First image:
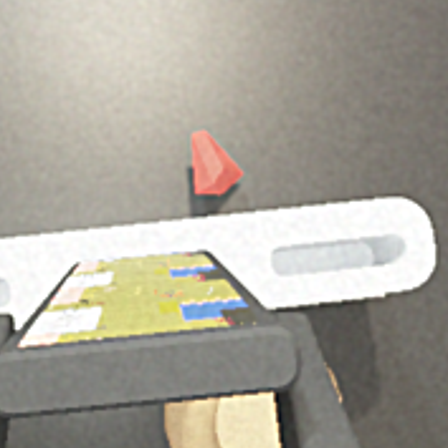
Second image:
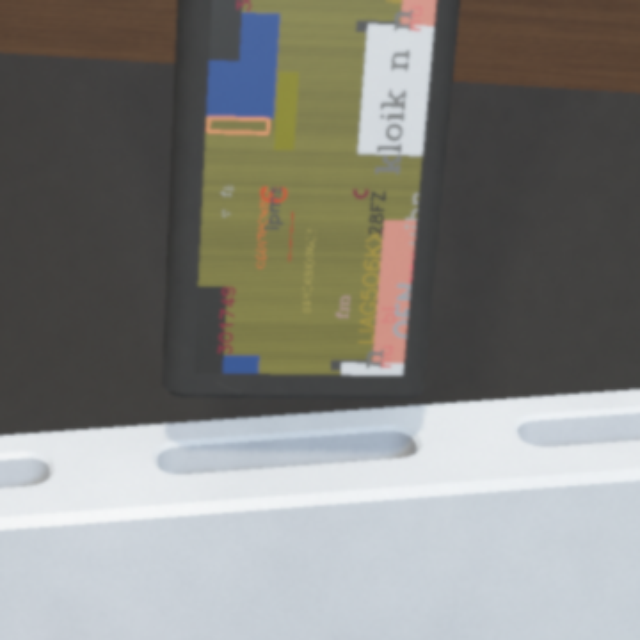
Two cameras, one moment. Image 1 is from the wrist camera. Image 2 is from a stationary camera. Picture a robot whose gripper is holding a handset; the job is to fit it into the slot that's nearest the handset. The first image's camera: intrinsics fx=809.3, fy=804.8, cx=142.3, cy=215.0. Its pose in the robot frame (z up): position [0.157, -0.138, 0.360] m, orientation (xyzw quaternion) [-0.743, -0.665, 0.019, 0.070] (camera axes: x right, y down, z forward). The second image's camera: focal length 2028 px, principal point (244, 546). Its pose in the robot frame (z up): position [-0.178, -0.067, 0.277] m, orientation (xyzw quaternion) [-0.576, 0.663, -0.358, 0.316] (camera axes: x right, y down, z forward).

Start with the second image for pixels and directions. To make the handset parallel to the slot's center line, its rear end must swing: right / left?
left

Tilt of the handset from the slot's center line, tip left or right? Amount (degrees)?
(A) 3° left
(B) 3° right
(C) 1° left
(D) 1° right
A

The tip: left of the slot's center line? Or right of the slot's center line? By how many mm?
right, 0.9 mm

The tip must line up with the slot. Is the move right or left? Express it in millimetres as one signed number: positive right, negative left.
-0.9

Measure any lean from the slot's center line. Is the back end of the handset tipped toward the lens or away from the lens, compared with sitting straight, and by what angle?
Away from the lens, 10°

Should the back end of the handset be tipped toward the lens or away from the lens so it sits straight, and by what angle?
Toward the lens, 10°

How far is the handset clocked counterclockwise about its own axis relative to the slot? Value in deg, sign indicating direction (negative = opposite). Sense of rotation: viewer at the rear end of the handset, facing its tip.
0

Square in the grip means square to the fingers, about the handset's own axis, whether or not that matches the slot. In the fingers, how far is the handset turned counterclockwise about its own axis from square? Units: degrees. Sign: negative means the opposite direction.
6
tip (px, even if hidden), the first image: (142, 270)
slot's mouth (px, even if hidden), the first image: (142, 276)
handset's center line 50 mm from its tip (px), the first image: (142, 291)
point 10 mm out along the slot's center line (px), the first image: (144, 275)
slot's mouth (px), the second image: (287, 449)
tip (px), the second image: (292, 391)
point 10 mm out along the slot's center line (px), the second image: (288, 402)
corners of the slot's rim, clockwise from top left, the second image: (154, 444), (409, 425), (422, 454), (160, 474)
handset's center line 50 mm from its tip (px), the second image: (311, 116)
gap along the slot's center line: 13.0 mm
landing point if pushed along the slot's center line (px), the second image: (292, 453)
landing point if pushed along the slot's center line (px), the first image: (140, 272)
